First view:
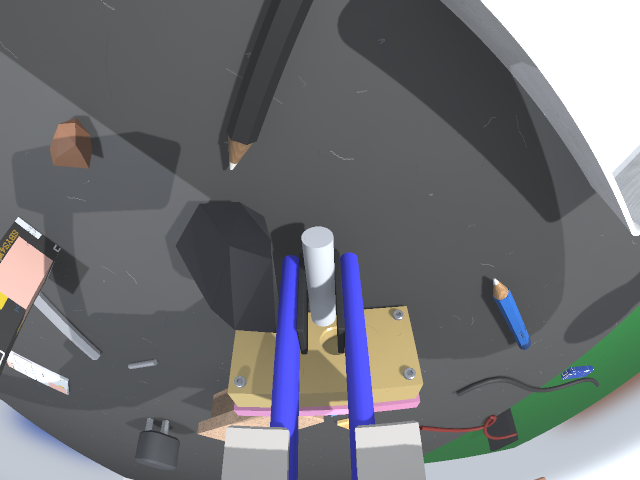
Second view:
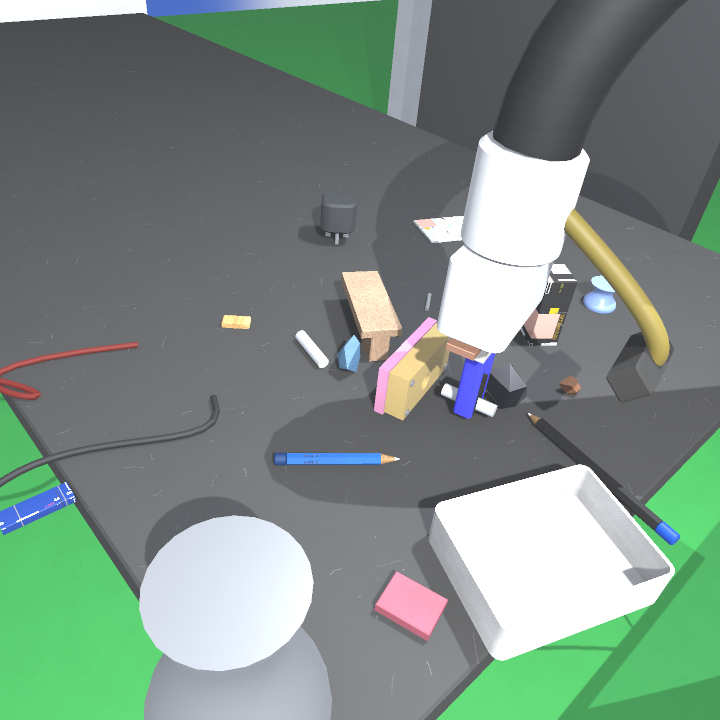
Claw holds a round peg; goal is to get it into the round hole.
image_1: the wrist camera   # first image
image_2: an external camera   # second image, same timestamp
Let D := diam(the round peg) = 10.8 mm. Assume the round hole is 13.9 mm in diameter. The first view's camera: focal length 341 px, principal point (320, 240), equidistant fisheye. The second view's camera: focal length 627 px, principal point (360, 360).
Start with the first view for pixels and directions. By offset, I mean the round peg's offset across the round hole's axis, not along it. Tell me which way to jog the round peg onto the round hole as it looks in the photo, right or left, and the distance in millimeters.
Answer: Right, 5.1 millimeters
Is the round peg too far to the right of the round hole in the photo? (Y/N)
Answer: N
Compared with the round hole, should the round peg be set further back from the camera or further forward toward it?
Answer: Further forward
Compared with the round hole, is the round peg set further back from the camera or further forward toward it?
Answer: Further back
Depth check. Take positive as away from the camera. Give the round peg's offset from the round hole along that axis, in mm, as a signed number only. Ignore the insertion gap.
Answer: +3.5
